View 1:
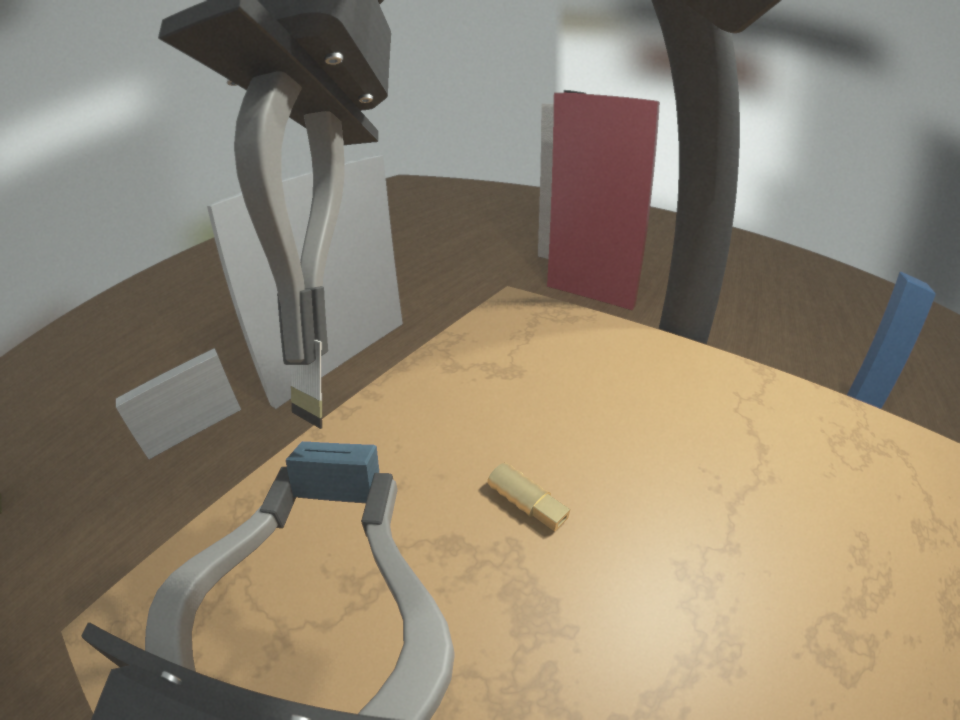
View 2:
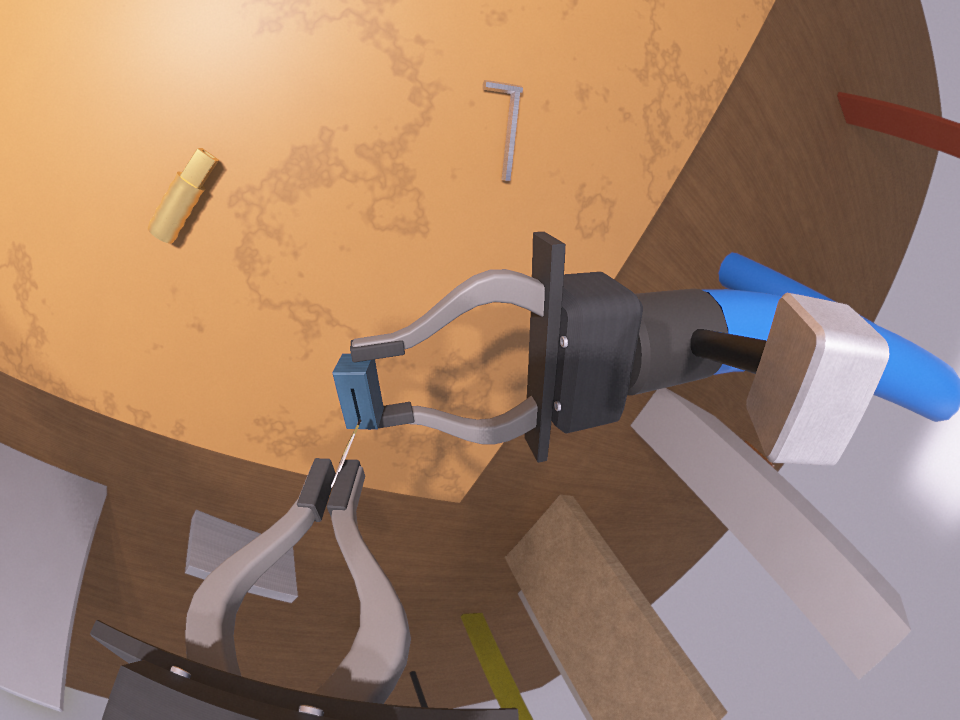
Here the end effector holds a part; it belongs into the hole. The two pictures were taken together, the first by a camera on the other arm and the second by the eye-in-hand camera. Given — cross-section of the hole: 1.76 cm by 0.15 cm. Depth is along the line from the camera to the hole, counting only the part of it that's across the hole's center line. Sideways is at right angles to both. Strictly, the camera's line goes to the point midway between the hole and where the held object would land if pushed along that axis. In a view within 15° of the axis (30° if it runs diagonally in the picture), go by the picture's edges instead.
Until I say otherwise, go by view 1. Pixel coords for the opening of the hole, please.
(326, 450)
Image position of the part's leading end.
(306, 420)
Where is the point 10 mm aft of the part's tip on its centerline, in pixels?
(305, 392)
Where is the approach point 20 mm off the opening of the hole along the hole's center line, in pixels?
(318, 396)
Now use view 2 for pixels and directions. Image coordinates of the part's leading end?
(353, 434)
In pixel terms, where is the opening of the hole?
(356, 406)
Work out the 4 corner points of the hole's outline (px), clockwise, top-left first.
(350, 389), (353, 389), (361, 422), (358, 422)
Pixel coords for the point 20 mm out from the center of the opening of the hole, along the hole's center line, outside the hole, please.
(344, 438)
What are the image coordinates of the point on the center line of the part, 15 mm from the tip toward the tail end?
(343, 457)
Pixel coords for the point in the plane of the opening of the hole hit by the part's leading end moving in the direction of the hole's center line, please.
(359, 417)
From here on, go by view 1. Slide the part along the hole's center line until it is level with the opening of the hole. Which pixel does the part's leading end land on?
(311, 450)
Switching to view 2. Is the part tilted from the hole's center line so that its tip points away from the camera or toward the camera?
away
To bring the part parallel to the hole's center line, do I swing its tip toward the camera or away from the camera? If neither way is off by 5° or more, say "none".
toward
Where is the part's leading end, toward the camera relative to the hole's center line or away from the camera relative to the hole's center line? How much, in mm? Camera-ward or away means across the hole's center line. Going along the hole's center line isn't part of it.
away, 5.0 mm
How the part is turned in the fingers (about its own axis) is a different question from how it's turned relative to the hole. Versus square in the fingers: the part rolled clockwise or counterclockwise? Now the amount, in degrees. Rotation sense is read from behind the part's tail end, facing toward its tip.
clockwise, 31°
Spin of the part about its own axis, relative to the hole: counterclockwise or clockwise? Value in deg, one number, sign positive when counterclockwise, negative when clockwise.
-32
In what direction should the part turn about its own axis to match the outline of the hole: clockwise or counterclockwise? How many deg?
counterclockwise, 32°
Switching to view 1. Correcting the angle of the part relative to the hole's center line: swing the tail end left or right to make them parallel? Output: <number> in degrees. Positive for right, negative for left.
-6
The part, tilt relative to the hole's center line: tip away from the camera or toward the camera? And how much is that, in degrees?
away, 4°
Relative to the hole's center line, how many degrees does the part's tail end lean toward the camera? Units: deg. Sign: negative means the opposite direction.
4
